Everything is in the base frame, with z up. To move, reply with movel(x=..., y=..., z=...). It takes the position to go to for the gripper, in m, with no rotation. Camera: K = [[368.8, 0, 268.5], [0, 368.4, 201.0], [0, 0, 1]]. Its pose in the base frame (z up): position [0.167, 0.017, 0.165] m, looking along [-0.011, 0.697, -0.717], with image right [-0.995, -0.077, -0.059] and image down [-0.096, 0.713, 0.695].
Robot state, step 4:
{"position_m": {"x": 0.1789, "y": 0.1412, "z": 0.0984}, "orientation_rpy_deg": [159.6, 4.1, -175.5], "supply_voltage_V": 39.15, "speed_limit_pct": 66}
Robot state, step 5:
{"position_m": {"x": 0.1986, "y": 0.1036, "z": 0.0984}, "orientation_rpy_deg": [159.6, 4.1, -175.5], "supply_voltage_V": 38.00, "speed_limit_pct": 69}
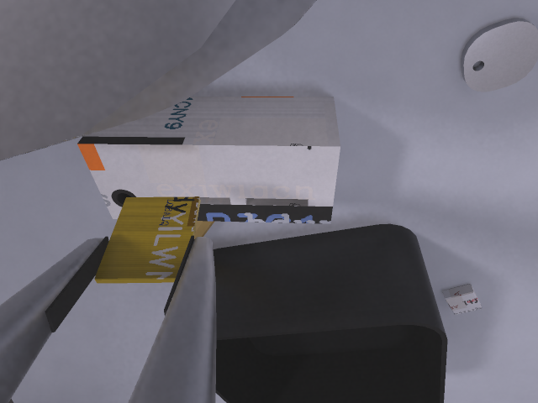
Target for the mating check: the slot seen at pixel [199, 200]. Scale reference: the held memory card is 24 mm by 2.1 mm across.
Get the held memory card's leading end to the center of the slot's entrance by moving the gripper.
movel(x=0.1925, y=0.1268, z=0.0745)

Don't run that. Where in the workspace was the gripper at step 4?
{"x": 0.1789, "y": 0.1412, "z": 0.0984}
